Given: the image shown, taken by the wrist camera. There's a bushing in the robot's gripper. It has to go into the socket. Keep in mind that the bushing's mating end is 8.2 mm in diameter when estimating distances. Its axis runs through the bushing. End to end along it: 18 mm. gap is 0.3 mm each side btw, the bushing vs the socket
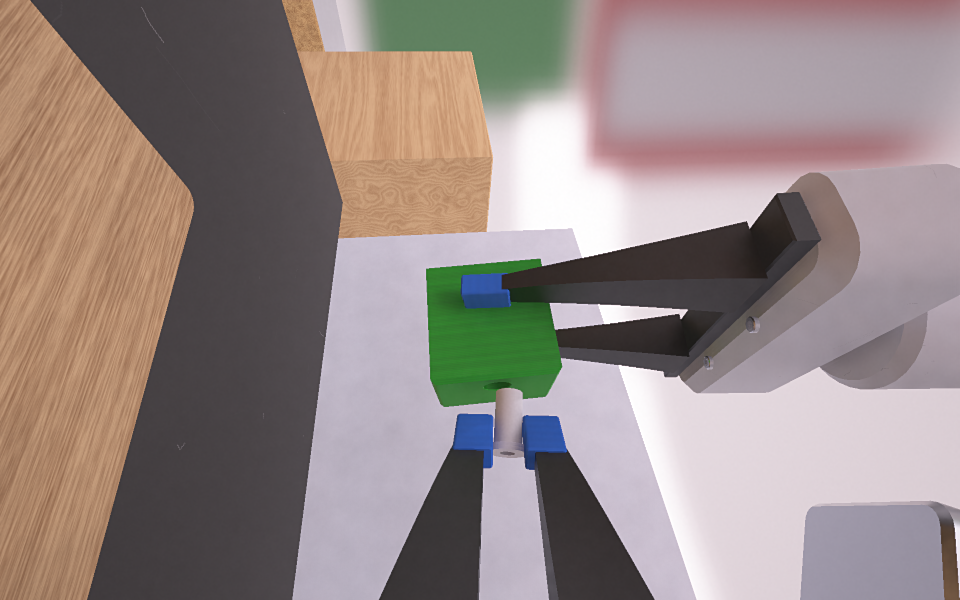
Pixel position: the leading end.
[509, 393]
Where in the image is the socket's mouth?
[497, 386]
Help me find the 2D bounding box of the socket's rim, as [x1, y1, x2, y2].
[483, 382, 510, 390]
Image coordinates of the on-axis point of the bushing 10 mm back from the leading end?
[508, 425]
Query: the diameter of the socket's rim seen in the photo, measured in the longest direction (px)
27
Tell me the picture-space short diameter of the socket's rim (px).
7
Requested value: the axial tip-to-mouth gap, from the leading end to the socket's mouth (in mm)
3.6
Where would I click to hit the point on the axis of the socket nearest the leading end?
[498, 397]
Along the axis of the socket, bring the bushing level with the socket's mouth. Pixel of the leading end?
[507, 381]
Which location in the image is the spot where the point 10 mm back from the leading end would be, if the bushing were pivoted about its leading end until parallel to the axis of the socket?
[513, 426]
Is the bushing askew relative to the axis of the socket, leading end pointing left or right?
right
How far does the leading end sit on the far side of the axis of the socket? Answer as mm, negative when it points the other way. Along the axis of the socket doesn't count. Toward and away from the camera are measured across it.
-4.0
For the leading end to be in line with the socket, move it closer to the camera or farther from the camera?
farther
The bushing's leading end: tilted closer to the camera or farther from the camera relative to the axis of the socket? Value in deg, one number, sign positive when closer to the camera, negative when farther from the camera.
-6
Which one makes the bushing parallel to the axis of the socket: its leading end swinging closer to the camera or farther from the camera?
closer
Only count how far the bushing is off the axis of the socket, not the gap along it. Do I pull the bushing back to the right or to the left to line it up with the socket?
left
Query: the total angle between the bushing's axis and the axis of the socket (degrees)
11
